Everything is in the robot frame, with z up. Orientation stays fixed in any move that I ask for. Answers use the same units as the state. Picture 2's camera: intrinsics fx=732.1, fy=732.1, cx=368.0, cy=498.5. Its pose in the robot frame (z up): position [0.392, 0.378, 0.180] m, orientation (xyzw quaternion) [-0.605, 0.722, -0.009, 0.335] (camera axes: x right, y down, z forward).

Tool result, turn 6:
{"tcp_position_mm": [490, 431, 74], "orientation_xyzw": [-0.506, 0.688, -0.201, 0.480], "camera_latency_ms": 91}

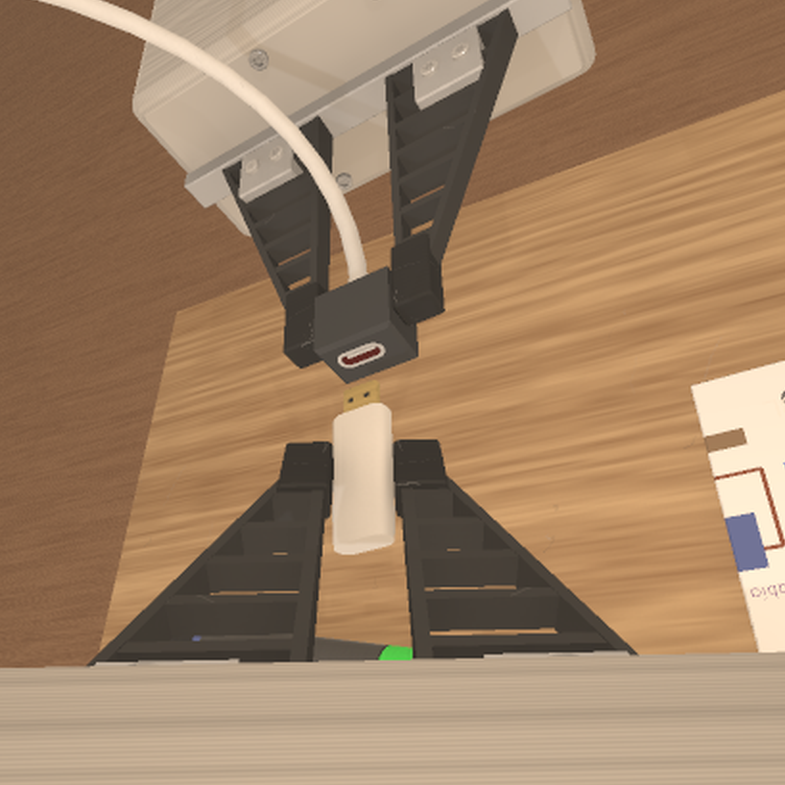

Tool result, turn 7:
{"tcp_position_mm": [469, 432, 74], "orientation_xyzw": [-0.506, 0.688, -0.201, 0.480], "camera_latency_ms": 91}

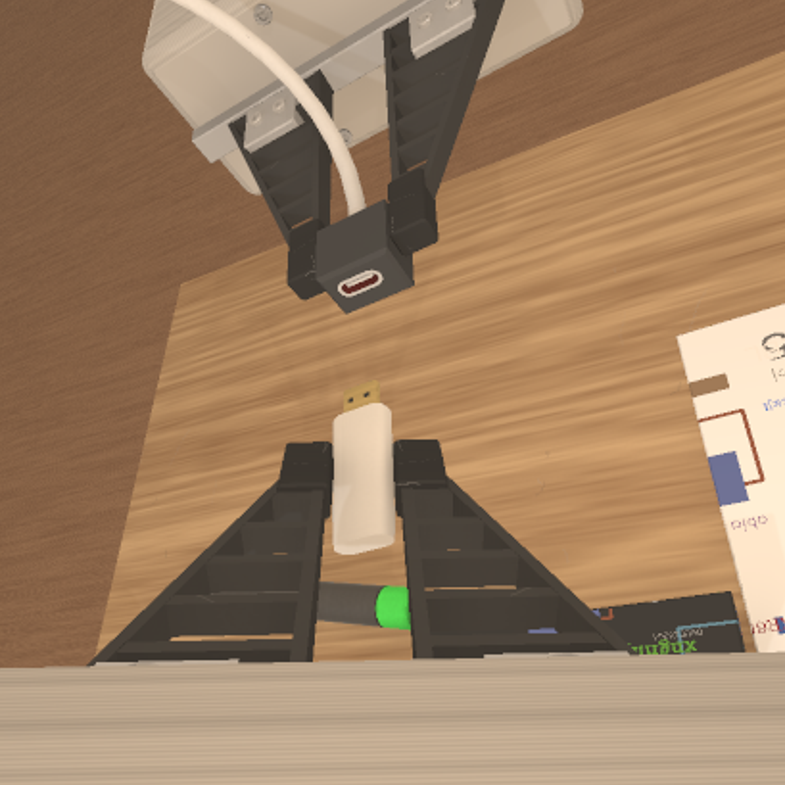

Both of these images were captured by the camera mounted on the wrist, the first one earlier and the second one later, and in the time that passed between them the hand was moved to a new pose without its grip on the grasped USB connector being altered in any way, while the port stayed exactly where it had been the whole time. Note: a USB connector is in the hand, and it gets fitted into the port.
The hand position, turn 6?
[490, 431, 74]

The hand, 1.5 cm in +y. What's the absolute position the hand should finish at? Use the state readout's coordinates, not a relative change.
[469, 447, 74]

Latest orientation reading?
[-0.506, 0.688, -0.201, 0.480]
